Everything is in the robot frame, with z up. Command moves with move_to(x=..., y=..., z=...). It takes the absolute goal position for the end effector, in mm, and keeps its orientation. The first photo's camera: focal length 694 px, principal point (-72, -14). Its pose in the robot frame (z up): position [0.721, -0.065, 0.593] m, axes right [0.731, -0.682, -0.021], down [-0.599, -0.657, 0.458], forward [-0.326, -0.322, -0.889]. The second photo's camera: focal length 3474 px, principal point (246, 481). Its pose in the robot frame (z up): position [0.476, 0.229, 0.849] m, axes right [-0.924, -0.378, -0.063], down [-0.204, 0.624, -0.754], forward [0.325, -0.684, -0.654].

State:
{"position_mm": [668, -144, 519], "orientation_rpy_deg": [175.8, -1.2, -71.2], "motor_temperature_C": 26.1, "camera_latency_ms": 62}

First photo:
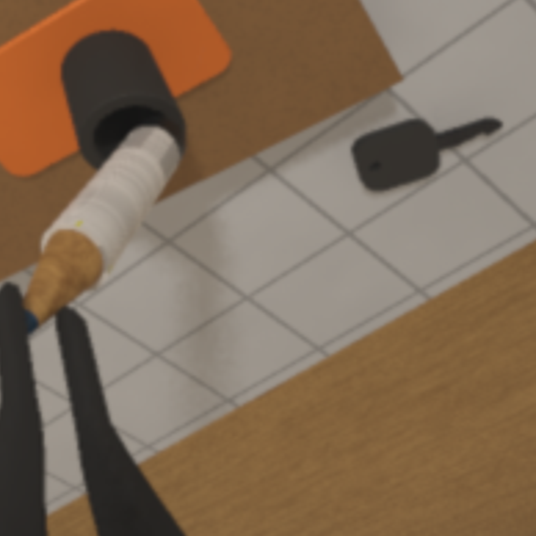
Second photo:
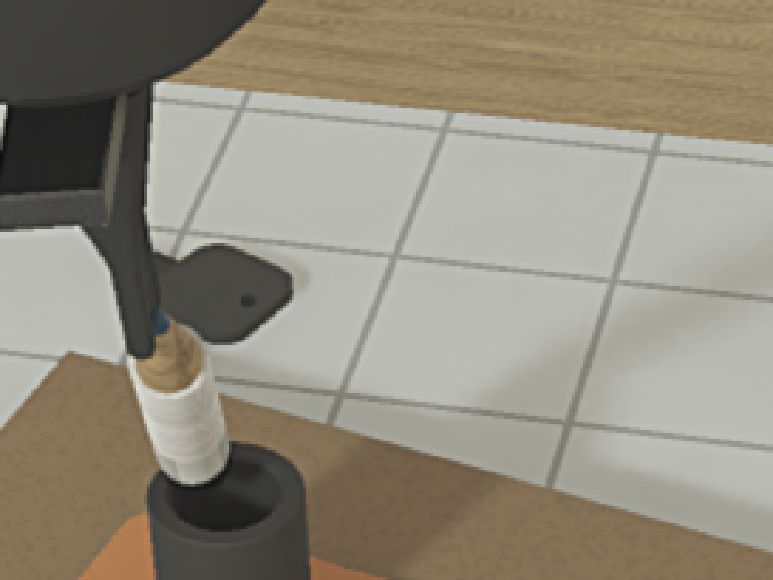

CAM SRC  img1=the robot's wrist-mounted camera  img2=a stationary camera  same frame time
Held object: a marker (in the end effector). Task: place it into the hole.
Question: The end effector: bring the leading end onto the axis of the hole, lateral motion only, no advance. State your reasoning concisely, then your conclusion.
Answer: Now at [668, -144, 519]
Move by [-6, 2, 0]
x: 668 - 6 = 662
y: -144 + 2 = -142
z: 519 + 0 = 519
Final answer: move_to(x=662, y=-142, z=519)

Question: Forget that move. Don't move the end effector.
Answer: move_to(x=668, y=-144, z=519)
